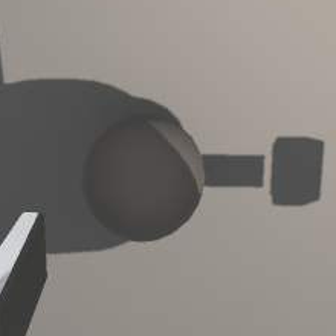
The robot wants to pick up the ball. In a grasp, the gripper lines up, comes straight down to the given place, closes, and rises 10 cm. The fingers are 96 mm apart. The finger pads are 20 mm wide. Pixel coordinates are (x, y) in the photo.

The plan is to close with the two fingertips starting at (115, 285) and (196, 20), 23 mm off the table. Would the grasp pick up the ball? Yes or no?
Yes
